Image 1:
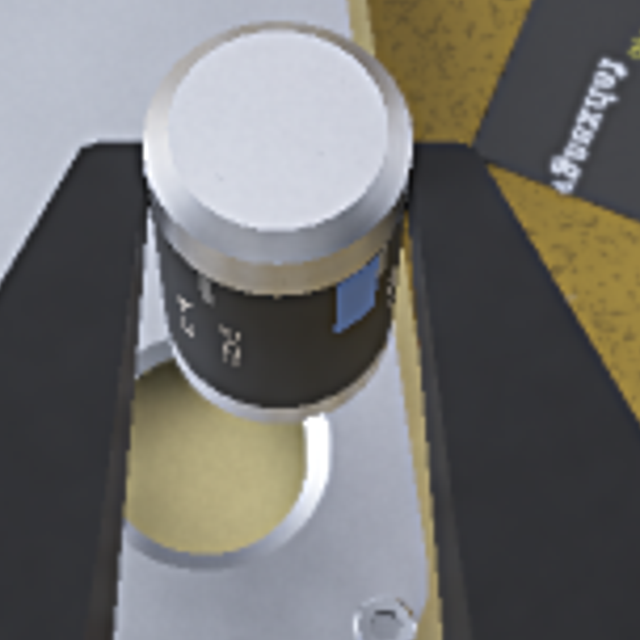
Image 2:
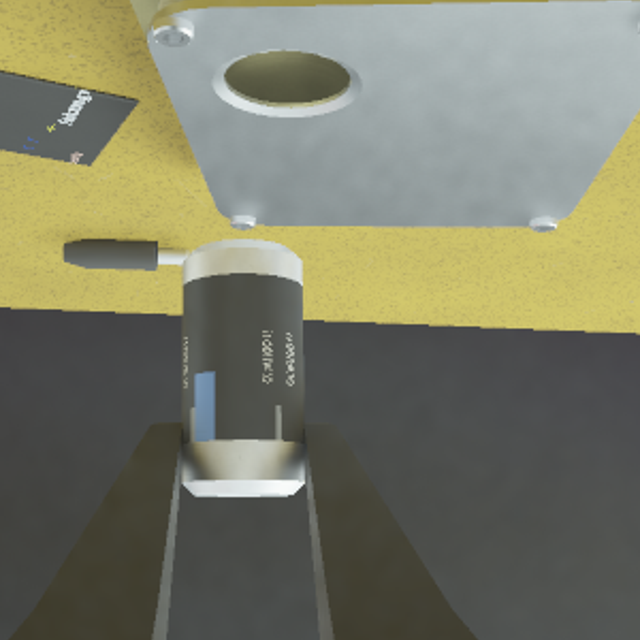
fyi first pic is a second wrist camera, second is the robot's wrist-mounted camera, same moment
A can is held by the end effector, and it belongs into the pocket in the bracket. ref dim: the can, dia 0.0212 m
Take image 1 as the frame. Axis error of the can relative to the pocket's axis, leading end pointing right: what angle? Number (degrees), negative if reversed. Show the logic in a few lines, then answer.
Leading end at (279, 324)
30 mm back along its center line: (278, 195)
If it were straight, that would be at (295, 196)
The difference has a component of 17.2 px left
At about 12.04 px/mm, that's 17.2 / 12.04 = 1.4 mm
Its rear end leans asin(1.4 / 30) = 3° that way, so its leading end points right
Answer: 3
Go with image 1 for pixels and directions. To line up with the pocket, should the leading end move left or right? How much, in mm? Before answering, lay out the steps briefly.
Leading end at (279, 324), pocket at (205, 448)
Gap along the axis ≈ 29.9 mm
Pushed straight in, it lands at (267, 422)
Its miss has a component of 59.3 px right
Scale that way ≈ 9.3 px/mm
Offset = 59.3 / 9.3 = 6.4 mm
Answer: left, 6.4 mm
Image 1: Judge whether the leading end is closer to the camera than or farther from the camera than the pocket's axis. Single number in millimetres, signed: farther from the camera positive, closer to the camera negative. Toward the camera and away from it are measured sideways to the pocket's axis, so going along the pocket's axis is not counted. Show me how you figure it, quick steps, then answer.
Image 1: leading end at (279, 324), pocket at (205, 448)
Image 2: leading end at (242, 253), pocket at (286, 86)
Let g be the gap along the axis, d the offset away from image 1's camera, and s the offset to the right in image 1
s ≈ 6.4 mm
In image 1 it looks 12.1 mm out along the axis: 0.3 g + 0.95 d - 0.04 s = 12.1
In image 2 it looks 28.3 mm out along the axis: 0.91 g + 0.42 d - 0.04 s = 28.3
Solving: g = 29.7 mm, d = 3.6 mm
Answer: 3.6
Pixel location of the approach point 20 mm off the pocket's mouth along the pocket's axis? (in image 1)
(208, 387)
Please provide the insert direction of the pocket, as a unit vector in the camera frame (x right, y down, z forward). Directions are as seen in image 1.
[-0.04, 0.41, 0.91]
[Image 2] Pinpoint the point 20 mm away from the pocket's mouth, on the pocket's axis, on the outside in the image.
(282, 195)
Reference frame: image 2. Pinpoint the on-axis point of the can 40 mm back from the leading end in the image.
(243, 478)
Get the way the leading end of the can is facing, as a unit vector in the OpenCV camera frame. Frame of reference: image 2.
[0.00, -0.99, 0.11]
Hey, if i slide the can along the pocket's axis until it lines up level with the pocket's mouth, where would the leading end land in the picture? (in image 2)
(249, 92)
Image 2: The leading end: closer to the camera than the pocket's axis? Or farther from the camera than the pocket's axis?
farther
